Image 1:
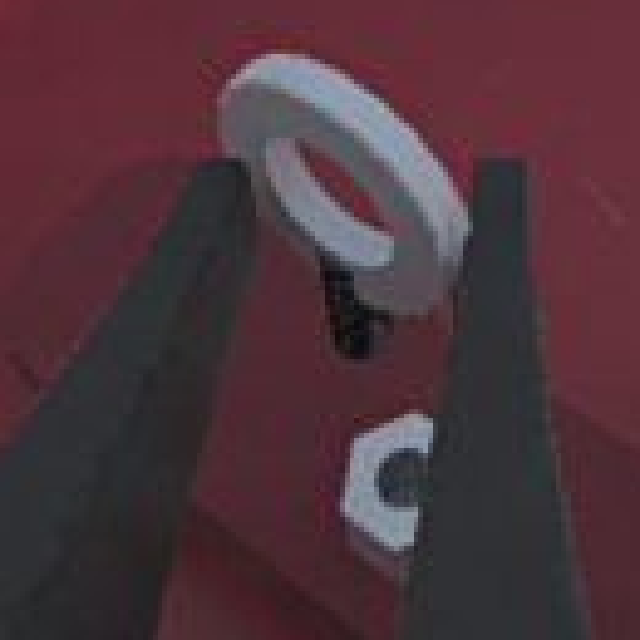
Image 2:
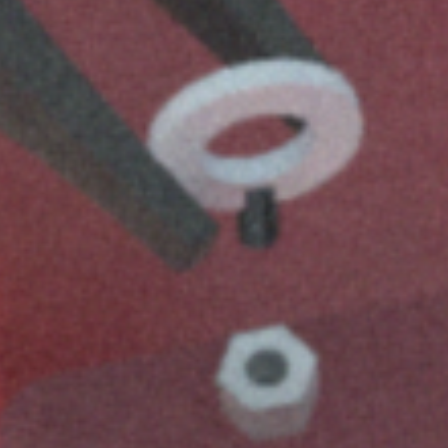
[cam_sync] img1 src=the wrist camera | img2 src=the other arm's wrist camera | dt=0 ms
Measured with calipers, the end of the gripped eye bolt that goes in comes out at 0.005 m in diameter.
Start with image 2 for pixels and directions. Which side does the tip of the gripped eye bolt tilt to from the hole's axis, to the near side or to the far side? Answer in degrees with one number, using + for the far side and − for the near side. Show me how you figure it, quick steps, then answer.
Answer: Tip at [258, 233]
30 mm back along its center line: [253, 74]
If it were straight, that would be at [243, 64]
The difference has a component of 10.7 px to the near side
At about 8.04 px/mm, that's 10.7 / 8.04 = 1.3 mm
Its top leans asin(1.3 / 30) = 2° that way, so its tip points to the far side
=> 2
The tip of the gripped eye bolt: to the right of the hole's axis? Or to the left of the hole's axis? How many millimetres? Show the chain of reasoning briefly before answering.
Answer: Tip at [258, 233], hole at [267, 367]
Gap along the axis ≈ 27.8 mm
Pushed straight in, it lands at [269, 357]
Its miss has a component of 3.6 px right
Scale that way ≈ 8.06 px/mm
Offset = 3.6 / 8.06 = 0.4 mm
=> right, 0.4 mm
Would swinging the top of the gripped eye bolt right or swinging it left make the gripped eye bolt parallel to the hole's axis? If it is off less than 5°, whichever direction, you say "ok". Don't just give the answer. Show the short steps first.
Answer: Tip at [258, 233]
30 mm back along its center line: [253, 74]
If it were straight, that would be at [243, 64]
The difference has a component of 9.6 px right
At about 10.09 px/mm, that's 9.6 / 10.09 = 1.0 mm
Its top leans asin(1.0 / 30) = 2° that way, so its tip points left
=> ok
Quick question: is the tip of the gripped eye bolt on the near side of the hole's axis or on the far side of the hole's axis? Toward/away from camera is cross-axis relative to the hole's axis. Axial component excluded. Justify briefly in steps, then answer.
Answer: Image 2: tip at [258, 233], hole at [267, 367]
Image 1: tip at [362, 334], hole at [405, 478]
Let g be the gap along the axis, d the offset away from image 2's camera, and s the offset to the right in image 2
s ≈ 0.4 mm
In image 2 it looks 15.1 mm out along the axis: 0.5 g + 0.86 d = 15.1
In image 1 it looks 11.0 mm out along the axis: 0.41 g - 0.5 d + 0.77 s = 11.0
Solving: g = 27.8 mm, d = 1.4 mm
=> far side
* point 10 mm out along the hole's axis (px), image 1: [396, 428]
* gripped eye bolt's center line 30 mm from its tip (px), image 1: [326, 89]
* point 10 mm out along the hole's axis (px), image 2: [263, 325]
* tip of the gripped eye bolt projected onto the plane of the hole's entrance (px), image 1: [391, 486]
